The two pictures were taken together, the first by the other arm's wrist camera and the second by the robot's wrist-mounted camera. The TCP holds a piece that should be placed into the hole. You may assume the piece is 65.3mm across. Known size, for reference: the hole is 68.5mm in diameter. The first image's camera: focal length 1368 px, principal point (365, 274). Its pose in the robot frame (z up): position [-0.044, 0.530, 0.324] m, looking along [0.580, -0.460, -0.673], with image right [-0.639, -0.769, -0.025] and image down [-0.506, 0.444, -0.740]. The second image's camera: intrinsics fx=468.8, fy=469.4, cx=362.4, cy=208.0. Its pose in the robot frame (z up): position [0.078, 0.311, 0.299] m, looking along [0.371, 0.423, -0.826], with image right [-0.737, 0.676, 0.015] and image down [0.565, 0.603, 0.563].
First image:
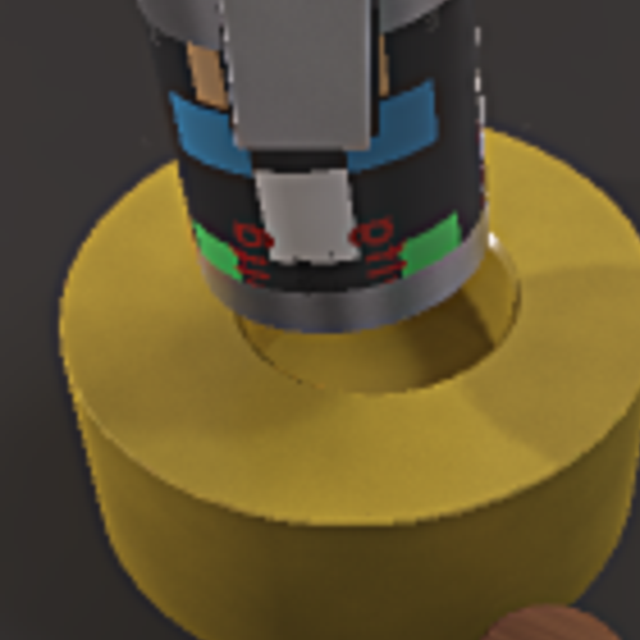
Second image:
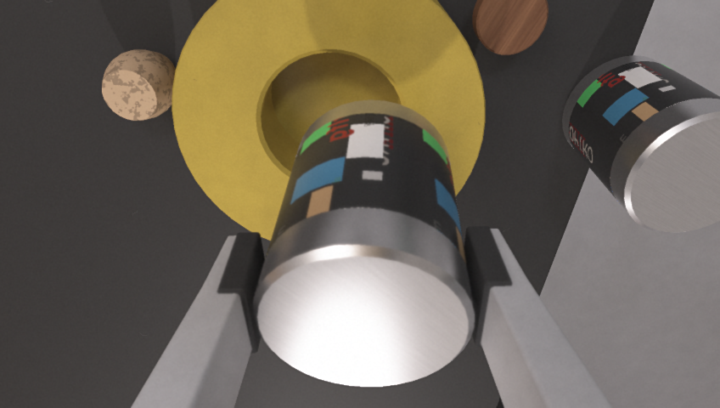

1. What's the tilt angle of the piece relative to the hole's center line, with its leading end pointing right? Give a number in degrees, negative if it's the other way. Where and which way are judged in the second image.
+3.8
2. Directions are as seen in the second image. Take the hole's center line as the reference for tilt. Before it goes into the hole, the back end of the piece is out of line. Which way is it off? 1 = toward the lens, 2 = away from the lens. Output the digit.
2
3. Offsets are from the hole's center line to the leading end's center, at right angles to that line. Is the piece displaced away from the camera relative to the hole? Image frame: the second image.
Yes
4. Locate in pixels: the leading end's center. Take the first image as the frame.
(345, 245)
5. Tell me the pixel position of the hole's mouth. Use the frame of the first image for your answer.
(376, 288)
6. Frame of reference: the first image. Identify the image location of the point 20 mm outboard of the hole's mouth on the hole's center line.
(374, 227)
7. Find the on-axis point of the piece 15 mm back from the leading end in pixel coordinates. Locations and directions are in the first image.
(336, 190)
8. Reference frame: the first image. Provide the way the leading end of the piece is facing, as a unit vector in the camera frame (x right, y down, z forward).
[0.11, 0.78, 0.61]
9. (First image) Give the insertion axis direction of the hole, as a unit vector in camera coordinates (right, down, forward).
[0.02, 0.74, 0.67]
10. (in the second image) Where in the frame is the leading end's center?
(372, 167)
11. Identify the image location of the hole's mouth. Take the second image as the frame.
(332, 126)
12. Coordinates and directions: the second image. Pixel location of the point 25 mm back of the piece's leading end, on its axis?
(370, 203)
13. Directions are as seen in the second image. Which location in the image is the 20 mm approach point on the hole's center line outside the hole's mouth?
(330, 145)
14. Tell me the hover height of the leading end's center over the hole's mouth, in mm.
30 mm
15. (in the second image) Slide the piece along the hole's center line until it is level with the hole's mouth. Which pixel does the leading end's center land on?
(370, 136)
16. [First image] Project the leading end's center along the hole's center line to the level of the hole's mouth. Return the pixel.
(349, 339)
